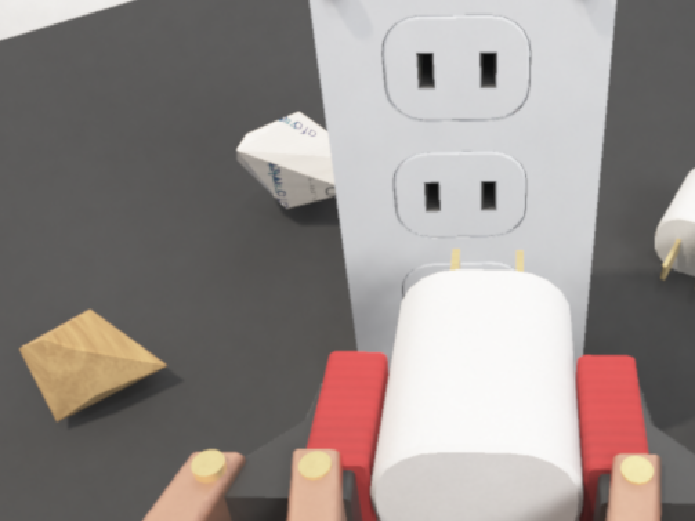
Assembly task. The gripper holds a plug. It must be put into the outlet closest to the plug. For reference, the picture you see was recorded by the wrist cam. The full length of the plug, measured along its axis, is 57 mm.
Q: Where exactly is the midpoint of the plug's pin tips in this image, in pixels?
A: [488, 260]
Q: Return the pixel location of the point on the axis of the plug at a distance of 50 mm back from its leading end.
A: [478, 464]
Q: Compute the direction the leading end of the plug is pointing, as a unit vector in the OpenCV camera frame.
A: [0.01, -0.59, 0.80]
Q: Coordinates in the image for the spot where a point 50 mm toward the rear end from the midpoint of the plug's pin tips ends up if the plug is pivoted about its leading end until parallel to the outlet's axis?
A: [498, 468]
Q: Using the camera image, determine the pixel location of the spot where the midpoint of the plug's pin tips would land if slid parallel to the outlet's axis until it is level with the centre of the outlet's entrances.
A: [484, 189]
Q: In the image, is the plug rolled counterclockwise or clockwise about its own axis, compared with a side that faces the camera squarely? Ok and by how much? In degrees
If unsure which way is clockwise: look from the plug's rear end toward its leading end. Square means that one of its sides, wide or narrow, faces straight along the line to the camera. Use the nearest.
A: counterclockwise, 2°
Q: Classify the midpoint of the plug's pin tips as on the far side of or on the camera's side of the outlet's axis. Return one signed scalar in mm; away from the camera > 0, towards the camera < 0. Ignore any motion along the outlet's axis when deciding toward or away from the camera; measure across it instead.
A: -2
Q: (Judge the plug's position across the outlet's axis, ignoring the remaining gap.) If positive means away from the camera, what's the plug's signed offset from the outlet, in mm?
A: -2 mm
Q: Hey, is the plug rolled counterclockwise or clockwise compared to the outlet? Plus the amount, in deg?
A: 0°
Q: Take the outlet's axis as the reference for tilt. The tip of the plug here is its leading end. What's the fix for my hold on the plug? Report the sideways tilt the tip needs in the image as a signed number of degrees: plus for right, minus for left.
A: -3°
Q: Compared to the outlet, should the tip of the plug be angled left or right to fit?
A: Left.
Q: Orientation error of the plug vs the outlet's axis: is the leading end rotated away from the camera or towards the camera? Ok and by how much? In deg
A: away, 1°
